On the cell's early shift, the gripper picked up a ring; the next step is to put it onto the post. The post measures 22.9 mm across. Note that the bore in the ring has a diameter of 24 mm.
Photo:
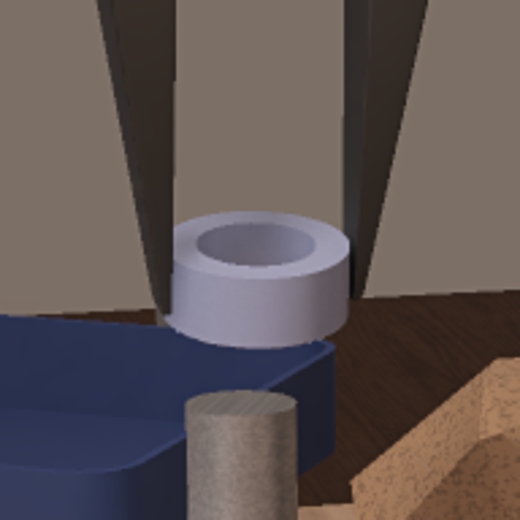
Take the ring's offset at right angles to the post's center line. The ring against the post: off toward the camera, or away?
toward the camera
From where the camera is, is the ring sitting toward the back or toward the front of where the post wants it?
front
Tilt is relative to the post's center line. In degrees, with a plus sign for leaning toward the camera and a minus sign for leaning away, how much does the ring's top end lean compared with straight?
+10°
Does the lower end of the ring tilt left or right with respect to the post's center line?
left
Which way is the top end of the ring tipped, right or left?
It's tipped right.
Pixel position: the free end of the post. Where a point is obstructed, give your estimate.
[240, 403]
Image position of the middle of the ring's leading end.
[255, 313]
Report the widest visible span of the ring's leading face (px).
184
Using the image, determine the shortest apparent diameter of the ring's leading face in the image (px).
70
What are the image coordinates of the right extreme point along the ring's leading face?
[347, 314]
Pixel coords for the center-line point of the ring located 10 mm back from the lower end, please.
[255, 265]
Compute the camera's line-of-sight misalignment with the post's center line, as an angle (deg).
77
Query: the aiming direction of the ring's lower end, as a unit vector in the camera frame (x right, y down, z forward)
[-0.02, 0.84, 0.53]
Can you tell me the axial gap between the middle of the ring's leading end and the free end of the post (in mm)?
21
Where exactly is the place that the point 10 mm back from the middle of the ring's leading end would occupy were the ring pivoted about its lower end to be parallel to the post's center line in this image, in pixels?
[254, 263]
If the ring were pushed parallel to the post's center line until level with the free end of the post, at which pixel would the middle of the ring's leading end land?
[257, 414]
